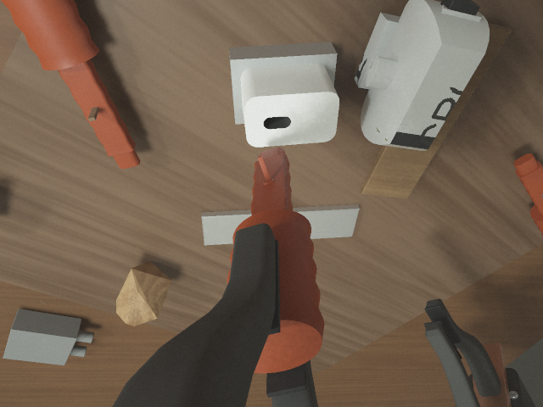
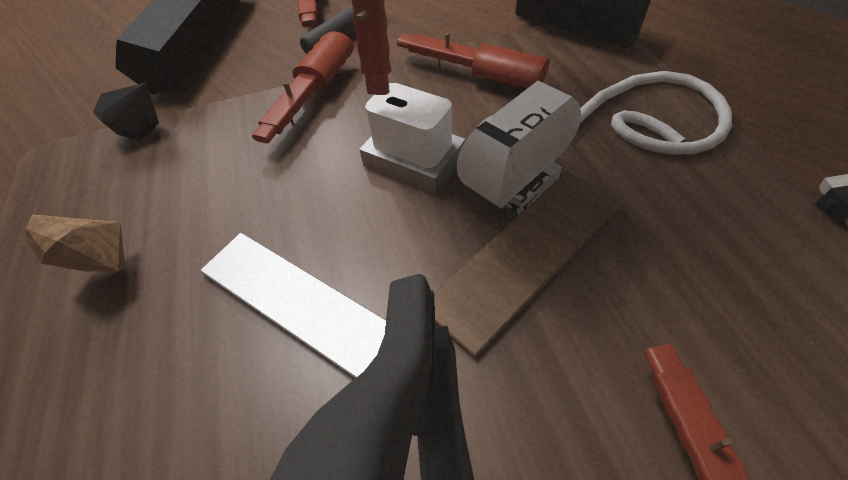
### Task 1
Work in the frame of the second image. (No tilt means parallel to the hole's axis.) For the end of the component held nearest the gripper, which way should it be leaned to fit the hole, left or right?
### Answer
left
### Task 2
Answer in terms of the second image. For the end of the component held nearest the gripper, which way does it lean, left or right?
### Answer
right
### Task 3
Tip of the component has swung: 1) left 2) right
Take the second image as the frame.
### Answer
1
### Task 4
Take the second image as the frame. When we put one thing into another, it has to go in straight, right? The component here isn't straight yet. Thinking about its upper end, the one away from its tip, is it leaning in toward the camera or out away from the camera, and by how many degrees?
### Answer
Out away from the camera, 14 degrees.
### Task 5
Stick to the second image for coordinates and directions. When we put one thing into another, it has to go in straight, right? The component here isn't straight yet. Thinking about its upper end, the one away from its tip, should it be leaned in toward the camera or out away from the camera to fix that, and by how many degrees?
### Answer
In toward the camera, 14 degrees.
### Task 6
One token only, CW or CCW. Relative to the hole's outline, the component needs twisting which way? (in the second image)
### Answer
CW
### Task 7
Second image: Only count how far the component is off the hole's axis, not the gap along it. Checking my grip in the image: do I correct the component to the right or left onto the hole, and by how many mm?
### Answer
Right, 8 mm
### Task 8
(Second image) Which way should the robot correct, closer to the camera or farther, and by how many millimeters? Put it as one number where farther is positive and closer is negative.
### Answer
+4 mm
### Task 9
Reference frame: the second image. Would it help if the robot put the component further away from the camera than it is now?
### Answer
Yes
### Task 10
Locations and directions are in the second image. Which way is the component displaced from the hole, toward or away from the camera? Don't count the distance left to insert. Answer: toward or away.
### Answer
toward
